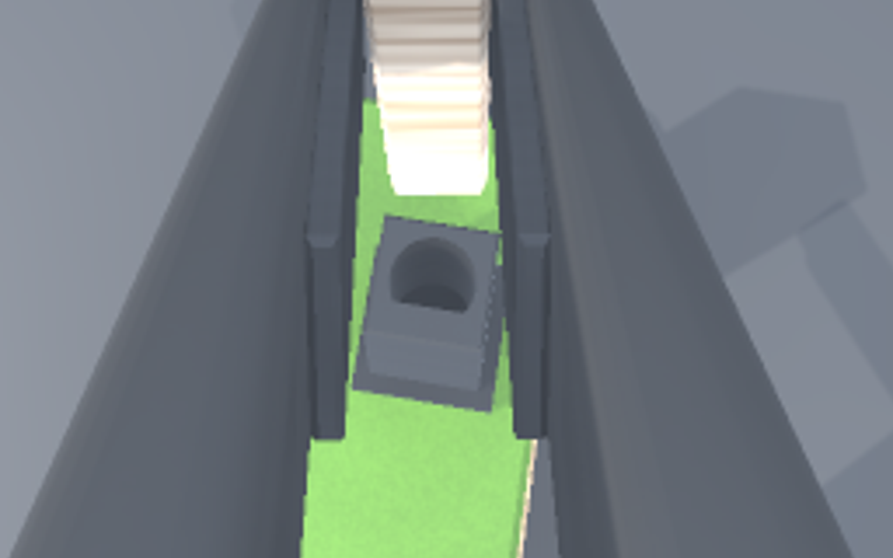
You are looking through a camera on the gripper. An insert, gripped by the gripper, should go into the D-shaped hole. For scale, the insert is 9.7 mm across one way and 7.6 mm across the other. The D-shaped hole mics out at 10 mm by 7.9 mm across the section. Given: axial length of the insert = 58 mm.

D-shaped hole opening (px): (432, 281)
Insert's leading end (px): (438, 166)
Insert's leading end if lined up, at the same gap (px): (433, 200)
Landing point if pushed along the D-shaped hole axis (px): (437, 252)
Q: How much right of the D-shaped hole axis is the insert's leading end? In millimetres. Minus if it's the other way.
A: 0.6
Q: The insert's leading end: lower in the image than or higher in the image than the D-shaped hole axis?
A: Higher
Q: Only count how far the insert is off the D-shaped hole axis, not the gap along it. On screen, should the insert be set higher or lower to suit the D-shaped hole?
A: lower
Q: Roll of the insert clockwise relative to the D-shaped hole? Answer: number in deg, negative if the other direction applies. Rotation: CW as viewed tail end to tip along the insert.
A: -10
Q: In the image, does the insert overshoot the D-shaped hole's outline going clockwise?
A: No.
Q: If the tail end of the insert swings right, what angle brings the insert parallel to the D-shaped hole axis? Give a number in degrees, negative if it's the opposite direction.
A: 1
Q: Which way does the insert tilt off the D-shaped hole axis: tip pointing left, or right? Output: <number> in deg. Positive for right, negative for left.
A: 1
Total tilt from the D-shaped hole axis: 1°
